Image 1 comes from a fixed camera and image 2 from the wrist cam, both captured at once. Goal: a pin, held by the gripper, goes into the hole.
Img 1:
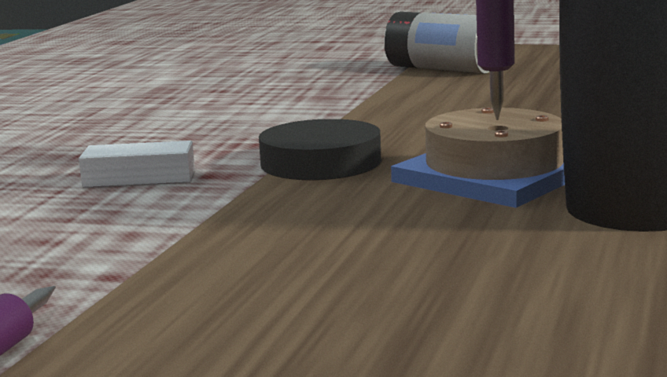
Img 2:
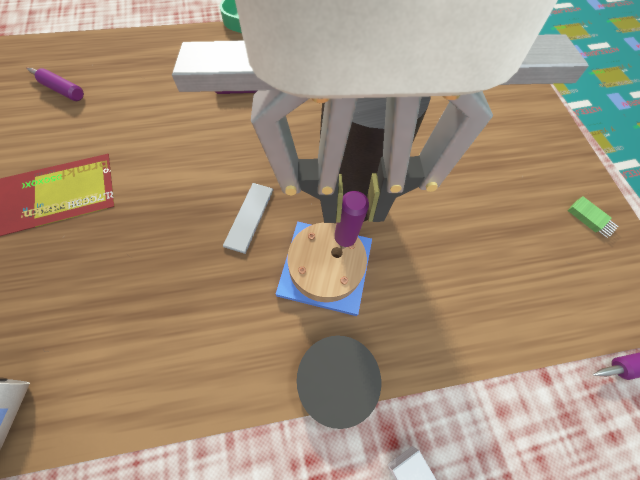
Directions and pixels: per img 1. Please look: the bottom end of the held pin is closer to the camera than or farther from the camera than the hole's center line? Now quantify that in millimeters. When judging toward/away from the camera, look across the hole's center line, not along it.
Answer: 3.1 mm closer

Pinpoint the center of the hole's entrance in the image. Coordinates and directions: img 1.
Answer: [498, 128]

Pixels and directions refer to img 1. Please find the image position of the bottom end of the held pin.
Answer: [497, 120]

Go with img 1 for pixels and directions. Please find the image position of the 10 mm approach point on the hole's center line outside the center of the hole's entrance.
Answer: [498, 102]

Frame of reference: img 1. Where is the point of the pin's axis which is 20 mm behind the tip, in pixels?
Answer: [496, 68]

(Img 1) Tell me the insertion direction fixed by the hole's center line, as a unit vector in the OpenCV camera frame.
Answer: [0.05, 0.95, 0.30]

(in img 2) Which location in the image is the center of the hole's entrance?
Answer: [336, 252]

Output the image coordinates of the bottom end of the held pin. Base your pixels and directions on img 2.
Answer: [341, 249]

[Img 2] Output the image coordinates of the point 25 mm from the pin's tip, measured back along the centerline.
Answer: [346, 234]

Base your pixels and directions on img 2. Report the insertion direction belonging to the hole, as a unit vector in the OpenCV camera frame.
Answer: [-0.04, 0.41, 0.91]

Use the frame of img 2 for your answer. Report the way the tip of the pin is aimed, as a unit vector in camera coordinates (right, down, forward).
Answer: [-0.04, 0.39, 0.92]

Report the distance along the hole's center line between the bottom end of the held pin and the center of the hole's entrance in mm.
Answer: 4.0 mm

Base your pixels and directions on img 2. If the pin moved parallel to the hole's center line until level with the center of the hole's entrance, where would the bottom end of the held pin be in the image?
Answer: [341, 251]

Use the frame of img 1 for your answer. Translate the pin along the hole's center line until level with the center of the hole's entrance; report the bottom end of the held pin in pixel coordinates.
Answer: [497, 130]
